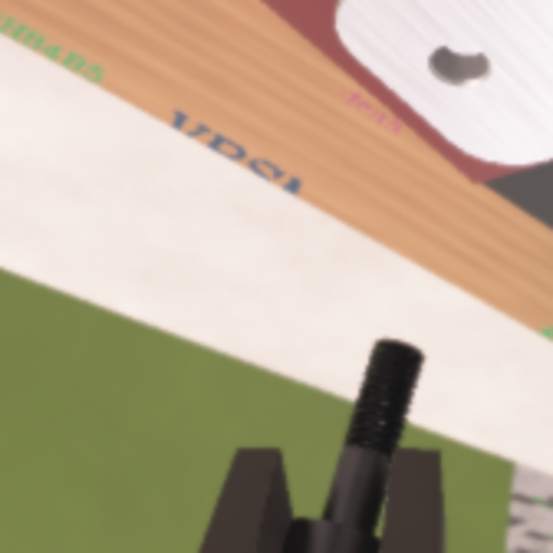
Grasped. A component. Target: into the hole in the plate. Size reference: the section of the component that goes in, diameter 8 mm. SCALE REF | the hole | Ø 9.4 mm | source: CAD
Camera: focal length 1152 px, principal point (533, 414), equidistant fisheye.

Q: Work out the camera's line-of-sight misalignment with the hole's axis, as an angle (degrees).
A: 49 deg
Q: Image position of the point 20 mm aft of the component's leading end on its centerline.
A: (360, 482)
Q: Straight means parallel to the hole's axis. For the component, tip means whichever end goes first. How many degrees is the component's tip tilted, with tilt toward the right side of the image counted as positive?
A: 7°
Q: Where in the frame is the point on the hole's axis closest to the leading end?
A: (414, 348)
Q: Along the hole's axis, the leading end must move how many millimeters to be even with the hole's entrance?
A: 52.3 mm
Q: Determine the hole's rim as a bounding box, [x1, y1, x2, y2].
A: [431, 47, 488, 84]
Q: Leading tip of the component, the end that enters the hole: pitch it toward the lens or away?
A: Away
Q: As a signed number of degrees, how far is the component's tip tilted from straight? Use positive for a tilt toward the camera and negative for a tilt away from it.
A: +6°
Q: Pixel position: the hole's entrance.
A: (459, 66)
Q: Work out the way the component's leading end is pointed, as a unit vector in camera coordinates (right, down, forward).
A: [0.23, -0.92, 0.33]
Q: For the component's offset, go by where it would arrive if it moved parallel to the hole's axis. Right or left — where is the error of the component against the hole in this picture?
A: Left
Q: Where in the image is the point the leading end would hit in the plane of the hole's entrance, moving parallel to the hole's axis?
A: (446, 68)
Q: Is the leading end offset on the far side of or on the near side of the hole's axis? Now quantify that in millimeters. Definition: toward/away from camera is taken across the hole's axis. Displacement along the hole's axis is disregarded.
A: Far side, 1.1 mm
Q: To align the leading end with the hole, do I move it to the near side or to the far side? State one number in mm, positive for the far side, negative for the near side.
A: -1.1
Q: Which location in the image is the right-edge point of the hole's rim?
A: (488, 70)
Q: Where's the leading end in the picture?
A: (399, 349)
